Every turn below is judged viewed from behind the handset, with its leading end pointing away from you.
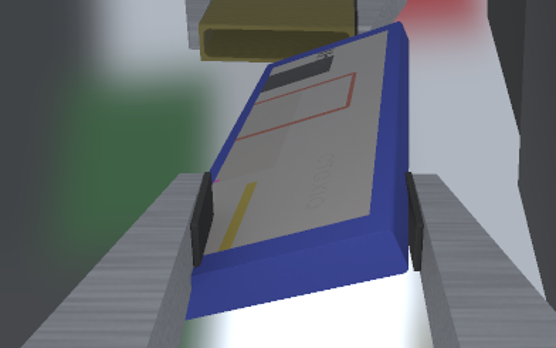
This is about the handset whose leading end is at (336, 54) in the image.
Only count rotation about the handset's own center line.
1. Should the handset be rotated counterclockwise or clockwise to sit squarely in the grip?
clockwise
